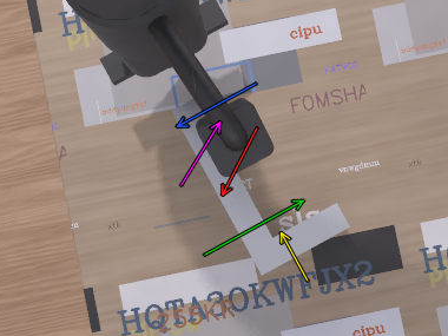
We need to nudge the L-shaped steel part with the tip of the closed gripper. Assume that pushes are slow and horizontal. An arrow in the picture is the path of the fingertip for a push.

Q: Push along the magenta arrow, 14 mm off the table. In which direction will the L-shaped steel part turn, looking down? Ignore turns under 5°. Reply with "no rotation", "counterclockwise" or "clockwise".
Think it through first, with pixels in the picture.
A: The push goes from [181, 185] to [219, 122].
In the picture, it goes mostly up.
The center of mass is at [252, 200].
The push's line passes left of the center of mass.
Pushing up, left of the center of mass, turns it clockwise.
Answer: clockwise
